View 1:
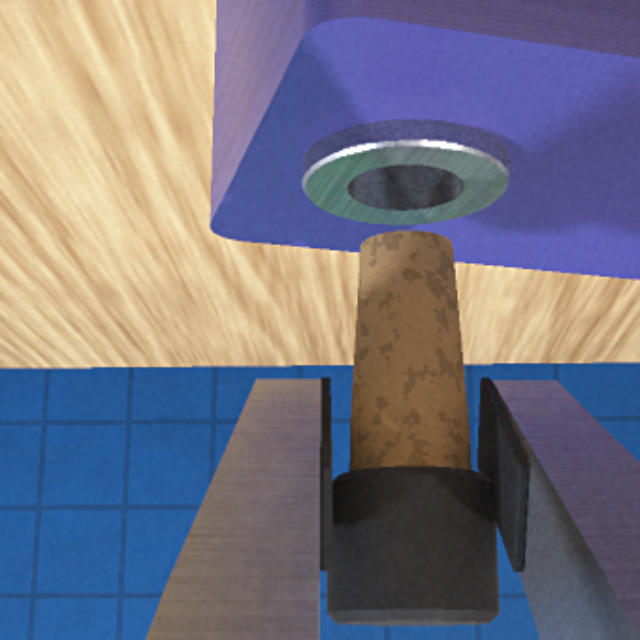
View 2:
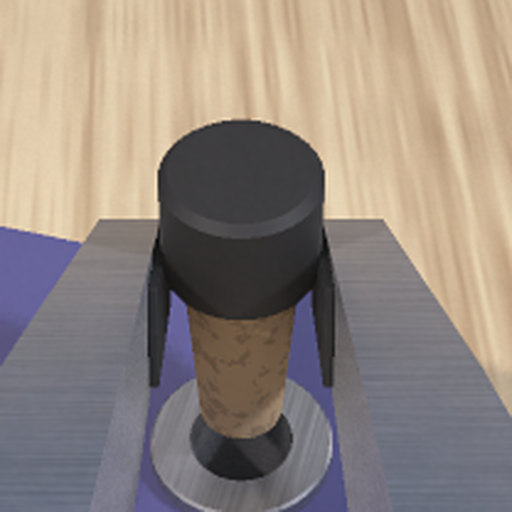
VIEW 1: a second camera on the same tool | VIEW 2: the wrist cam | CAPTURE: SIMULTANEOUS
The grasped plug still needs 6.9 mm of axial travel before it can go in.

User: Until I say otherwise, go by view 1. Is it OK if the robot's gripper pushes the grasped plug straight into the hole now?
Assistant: Yes. It's lined up and straight, so guide it straight in.
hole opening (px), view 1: (405, 188)
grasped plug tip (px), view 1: (406, 246)
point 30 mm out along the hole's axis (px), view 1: (409, 456)
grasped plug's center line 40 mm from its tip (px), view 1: (412, 621)
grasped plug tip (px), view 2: (241, 404)
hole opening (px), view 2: (241, 437)
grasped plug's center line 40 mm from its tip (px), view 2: (241, 171)
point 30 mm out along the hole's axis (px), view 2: (241, 279)
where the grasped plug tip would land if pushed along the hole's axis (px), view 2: (241, 437)
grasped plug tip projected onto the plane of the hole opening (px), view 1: (405, 188)
